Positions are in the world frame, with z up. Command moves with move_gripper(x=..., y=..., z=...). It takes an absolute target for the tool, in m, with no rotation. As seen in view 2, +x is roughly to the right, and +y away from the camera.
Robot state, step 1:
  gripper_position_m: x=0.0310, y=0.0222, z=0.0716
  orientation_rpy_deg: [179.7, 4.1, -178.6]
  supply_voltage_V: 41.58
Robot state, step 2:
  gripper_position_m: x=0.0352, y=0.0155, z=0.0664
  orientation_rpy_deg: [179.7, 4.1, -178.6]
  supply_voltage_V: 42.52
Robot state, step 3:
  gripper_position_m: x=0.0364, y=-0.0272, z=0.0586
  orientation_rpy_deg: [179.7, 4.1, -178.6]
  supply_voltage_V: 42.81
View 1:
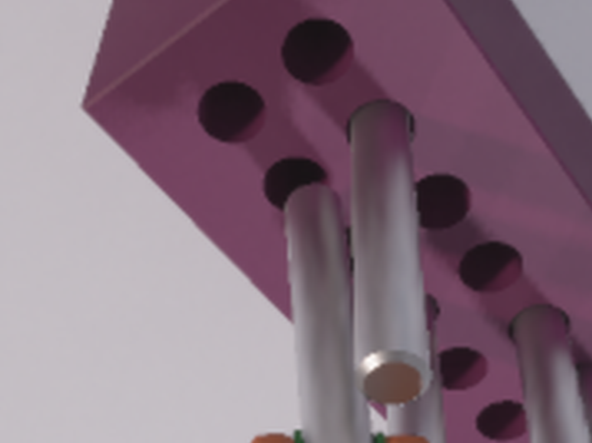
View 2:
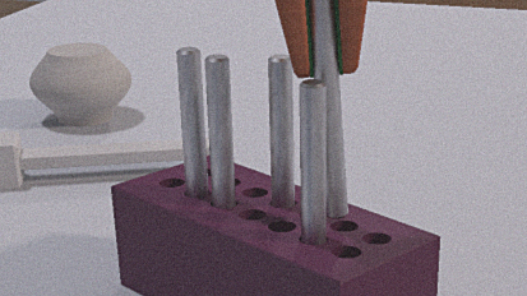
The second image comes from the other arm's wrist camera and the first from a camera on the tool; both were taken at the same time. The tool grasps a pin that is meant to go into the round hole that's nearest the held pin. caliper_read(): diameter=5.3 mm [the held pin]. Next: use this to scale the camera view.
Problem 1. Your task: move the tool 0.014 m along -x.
move_gripper(x=0.0224, y=-0.0272, z=0.0586)

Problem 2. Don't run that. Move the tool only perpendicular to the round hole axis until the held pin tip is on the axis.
move_gripper(x=0.0381, y=-0.0275, z=0.0586)

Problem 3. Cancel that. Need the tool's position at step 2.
x=0.0352, y=0.0155, z=0.0664
